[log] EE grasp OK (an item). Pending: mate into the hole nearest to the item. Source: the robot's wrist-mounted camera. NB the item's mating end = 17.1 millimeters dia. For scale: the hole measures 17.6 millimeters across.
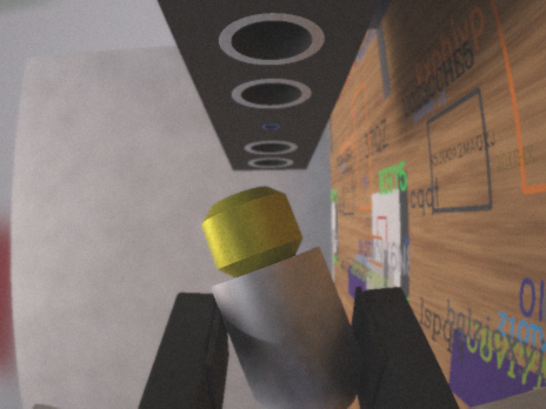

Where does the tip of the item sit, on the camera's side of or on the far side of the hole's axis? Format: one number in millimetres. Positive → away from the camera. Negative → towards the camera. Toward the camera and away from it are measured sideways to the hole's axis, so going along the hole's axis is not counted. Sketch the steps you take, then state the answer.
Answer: Tip at (239, 198), hole at (271, 41)
Gap along the axis ≈ 33.3 mm
Pushed straight in, it lands at (239, 42)
Its miss has a component of 0.7 px away from the camera
Scale that way ≈ 2.24 px/mm
Offset = 0.7 / 2.24 = 0.3 mm
Answer: 0.3

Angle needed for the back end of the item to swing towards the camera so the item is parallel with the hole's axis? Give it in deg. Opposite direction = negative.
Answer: -3

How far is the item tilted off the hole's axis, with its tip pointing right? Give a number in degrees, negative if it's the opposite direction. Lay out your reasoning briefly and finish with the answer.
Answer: Tip at (239, 198)
30 mm back along its center line: (295, 344)
If it were straight, that would be at (239, 353)
The difference has a component of 55.9 px right
At about 5.41 px/mm, that's 55.9 / 5.41 = 10.3 mm
Its back end leans asin(10.3 / 30) = 20° that way, so its tip points left
Answer: -20

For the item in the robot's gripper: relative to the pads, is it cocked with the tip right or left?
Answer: Left

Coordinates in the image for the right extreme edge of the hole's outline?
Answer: (312, 41)

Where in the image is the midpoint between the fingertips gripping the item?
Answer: (289, 324)

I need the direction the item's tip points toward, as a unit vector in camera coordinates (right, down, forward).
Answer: [-0.34, -0.88, 0.33]

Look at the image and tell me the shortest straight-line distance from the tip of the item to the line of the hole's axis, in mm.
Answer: 7.0 mm
